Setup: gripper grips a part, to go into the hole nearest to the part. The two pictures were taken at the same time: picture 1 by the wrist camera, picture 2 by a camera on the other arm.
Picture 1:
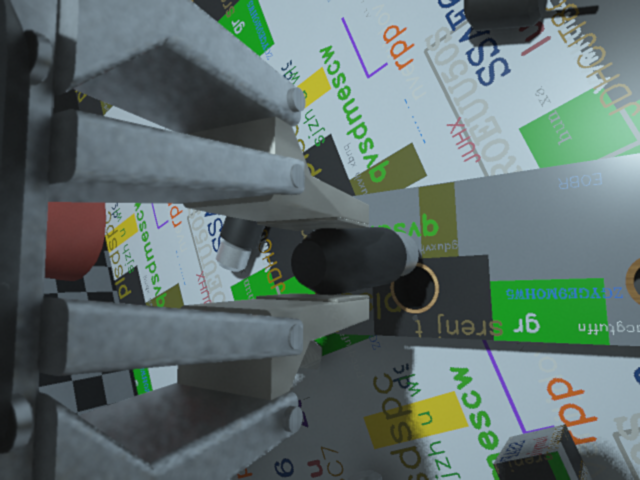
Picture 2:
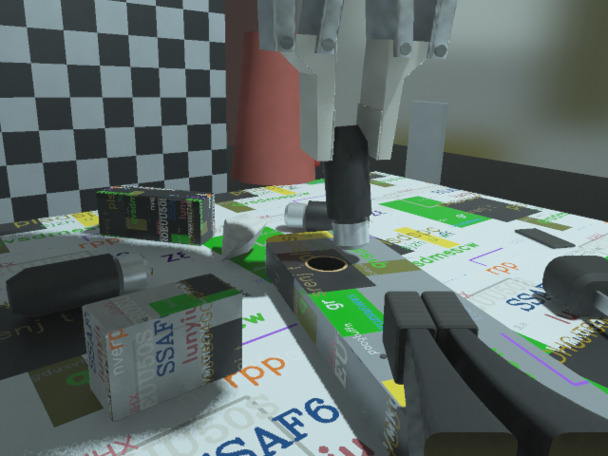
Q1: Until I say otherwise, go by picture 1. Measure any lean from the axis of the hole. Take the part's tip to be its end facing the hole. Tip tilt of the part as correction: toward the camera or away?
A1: As correction, the tip should be tilted 6° away from the camera.
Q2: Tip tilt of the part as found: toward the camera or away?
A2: As found, the tip is tilted 6° toward the camera.
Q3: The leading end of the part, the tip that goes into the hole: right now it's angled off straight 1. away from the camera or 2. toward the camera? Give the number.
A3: 2
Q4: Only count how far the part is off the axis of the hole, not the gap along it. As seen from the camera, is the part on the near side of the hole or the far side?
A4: far
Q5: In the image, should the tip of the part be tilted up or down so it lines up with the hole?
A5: down
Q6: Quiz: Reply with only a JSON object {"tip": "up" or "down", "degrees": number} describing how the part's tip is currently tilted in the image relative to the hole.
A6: {"tip": "up", "degrees": 5}
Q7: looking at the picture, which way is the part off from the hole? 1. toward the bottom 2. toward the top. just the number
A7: 2
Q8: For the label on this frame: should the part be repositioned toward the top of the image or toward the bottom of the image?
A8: Bottom
